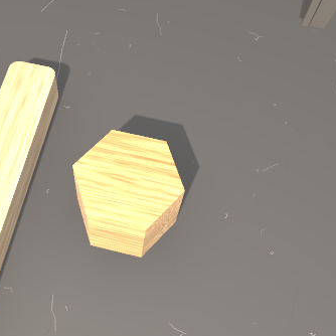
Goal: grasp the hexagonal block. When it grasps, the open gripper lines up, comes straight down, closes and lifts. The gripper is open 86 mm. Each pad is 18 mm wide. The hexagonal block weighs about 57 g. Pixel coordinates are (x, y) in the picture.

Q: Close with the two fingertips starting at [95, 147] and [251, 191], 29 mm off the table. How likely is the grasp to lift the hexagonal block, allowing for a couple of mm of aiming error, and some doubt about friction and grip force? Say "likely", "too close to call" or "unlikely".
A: too close to call
